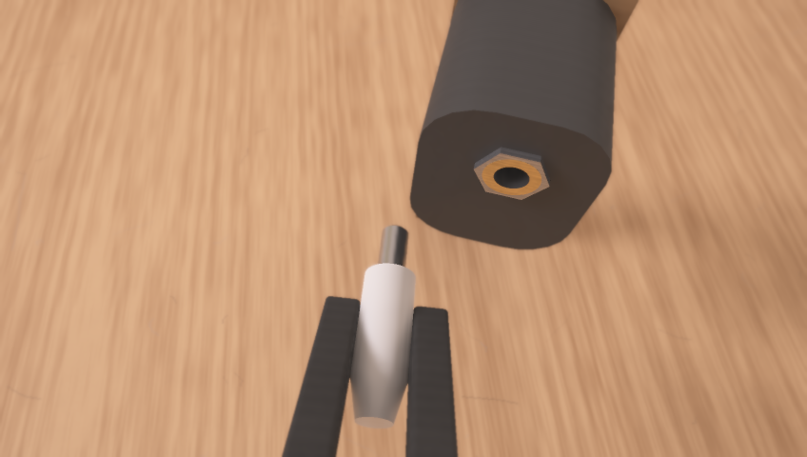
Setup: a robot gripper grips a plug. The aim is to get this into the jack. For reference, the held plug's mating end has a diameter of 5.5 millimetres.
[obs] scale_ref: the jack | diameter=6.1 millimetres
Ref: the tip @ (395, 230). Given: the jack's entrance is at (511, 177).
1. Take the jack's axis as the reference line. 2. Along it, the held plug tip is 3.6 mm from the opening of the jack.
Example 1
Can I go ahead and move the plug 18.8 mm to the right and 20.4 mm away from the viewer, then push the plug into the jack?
No. That move goes the wrong way. Tilt the plug's back end 8 deg to the left and 6 deg away from the viewer, pivoting on its tip. Shift the plug 18.8 mm to the right and 20.4 mm toward the viewer. Then slide it straight in.

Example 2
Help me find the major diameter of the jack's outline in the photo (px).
36 px

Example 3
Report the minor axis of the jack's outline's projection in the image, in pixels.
21 px

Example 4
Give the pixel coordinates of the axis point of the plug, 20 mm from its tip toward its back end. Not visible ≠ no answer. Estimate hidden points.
(385, 320)

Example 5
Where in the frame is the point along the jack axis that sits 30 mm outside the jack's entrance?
(485, 347)

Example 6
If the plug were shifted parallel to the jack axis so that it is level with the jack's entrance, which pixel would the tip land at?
(399, 215)

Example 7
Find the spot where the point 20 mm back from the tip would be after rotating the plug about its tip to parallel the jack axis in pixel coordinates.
(370, 322)
